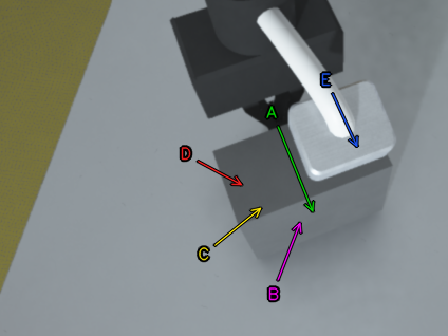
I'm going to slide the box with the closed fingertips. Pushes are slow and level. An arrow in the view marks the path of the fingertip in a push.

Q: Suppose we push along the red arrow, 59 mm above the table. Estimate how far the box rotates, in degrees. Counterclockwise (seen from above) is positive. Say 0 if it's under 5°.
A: 20
